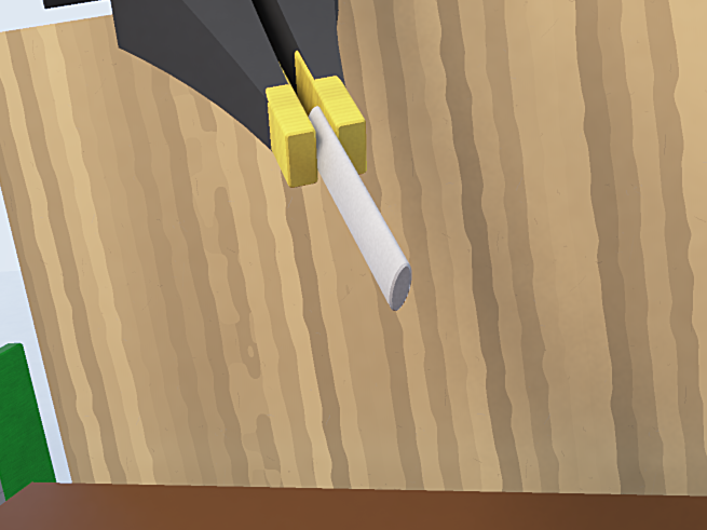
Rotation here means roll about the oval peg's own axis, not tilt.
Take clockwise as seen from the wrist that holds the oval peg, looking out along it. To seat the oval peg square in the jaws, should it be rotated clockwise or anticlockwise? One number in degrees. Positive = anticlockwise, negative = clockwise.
-12

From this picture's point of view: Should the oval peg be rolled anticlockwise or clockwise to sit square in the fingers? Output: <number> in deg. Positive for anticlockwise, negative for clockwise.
12
